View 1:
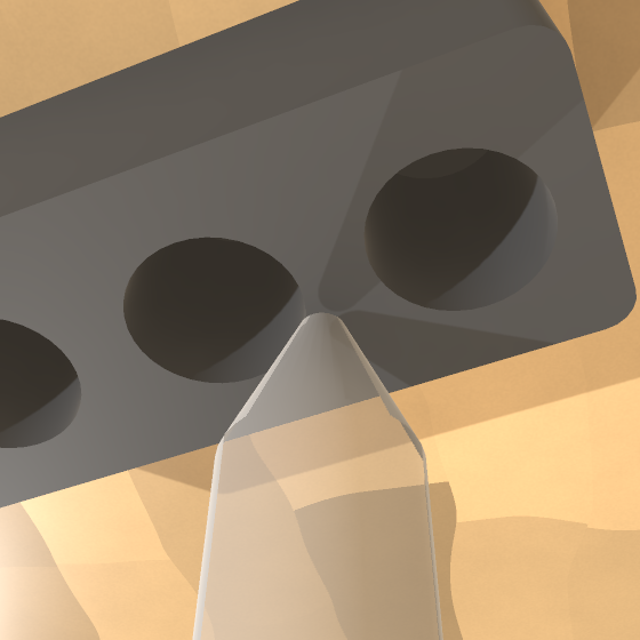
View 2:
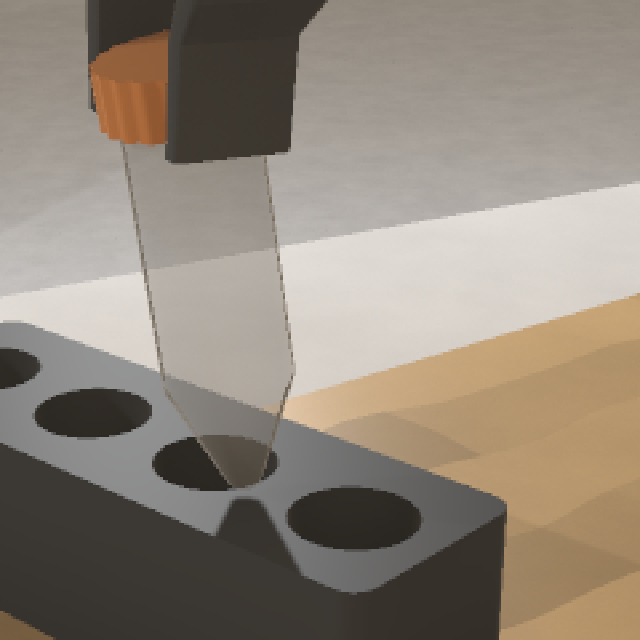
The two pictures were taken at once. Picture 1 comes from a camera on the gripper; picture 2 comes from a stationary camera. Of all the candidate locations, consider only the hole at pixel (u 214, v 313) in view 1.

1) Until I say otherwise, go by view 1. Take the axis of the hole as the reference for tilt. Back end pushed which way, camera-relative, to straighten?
Toward the camera.
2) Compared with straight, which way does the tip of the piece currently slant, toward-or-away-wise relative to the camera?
Toward the camera
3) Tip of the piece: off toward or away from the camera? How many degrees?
Toward, 8°
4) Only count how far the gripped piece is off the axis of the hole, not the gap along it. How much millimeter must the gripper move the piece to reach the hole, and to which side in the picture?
17 mm to the left
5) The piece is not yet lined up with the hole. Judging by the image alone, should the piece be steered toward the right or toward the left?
Toward the left
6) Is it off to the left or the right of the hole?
right
